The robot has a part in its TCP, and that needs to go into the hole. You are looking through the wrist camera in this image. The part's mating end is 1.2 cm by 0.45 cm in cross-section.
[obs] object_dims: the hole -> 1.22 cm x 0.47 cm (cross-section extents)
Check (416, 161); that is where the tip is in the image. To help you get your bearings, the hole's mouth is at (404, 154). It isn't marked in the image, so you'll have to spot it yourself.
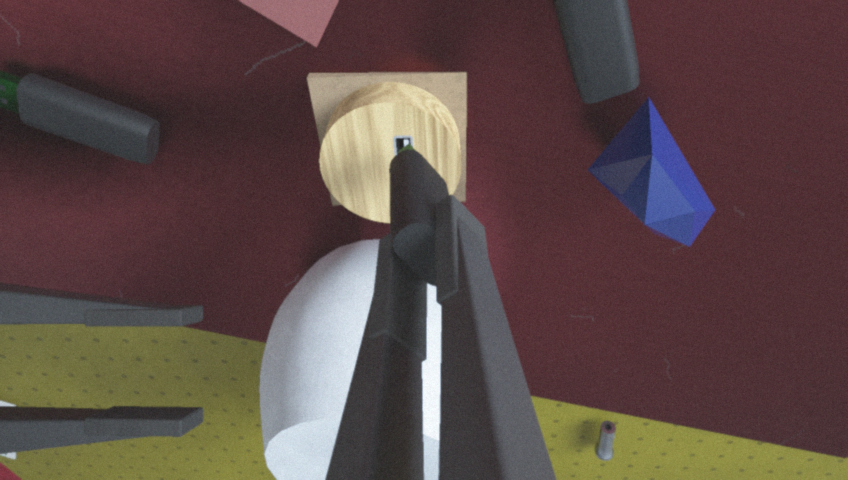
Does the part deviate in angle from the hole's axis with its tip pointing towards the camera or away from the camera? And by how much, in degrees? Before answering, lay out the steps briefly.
If it were straight, the part would be seen about 32° from end-on
It's seen about 22° from end-on
Its tail end leans 32 - 22 = 10° towards the camera, so its tip points away from the camera
=> Away, 10 degrees

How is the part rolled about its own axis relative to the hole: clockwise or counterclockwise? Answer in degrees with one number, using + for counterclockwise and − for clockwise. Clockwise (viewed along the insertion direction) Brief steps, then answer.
Across its tip, its midline runs from (410, 166) to (422, 157)
Matched to the hole, that would run from (408, 162) to (424, 161)
So it's rolled about 37° counterclockwise
=> 37

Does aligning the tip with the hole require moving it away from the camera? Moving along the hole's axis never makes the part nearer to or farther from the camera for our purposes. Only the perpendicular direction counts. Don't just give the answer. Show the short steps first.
Tip at (416, 161), hole at (404, 154)
Gap along the axis ≈ 12.4 mm
Pushed straight in, it lands at (417, 140)
Its miss has a component of 14.8 px towards the camera
Scale that way ≈ 2.73 px/mm
Offset = 14.8 / 2.73 = 5.4 mm
=> Yes

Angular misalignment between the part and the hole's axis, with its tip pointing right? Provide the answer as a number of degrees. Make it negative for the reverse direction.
-3

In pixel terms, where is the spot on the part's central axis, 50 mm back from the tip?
(428, 247)

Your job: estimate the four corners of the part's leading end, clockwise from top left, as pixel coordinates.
(397, 152), (409, 142), (435, 171), (423, 180)

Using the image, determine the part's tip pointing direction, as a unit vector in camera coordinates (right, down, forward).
[-0.07, -0.50, 0.86]

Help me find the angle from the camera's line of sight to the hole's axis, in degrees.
32 degrees
